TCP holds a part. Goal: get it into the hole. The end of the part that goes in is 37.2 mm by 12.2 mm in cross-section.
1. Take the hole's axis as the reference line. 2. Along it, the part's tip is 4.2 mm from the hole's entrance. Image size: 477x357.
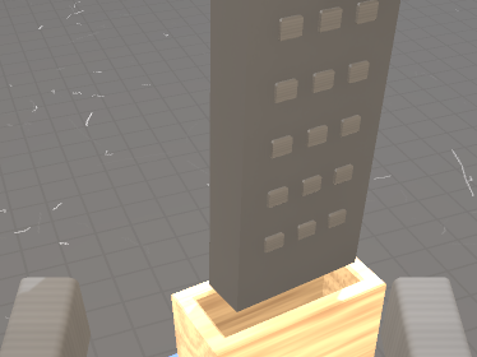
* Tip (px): [284, 273]
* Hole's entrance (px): [279, 288]
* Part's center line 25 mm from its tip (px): [292, 188]
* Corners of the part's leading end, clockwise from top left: [209, 284], [325, 238], [355, 262], [236, 312]
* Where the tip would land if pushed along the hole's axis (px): [283, 285]
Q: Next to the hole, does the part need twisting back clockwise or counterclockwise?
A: clockwise
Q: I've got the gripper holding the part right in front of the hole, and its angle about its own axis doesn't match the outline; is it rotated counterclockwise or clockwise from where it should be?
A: It's rotated 4.3° counterclockwise from where it should be.
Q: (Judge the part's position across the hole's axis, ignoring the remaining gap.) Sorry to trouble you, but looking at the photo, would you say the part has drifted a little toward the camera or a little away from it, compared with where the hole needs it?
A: away
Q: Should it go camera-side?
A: Yes.
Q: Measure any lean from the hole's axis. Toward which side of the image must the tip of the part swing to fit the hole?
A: Right
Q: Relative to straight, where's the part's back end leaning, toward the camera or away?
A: It's leaning away from the camera.
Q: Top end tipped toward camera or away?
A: away
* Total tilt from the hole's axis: 3.3°
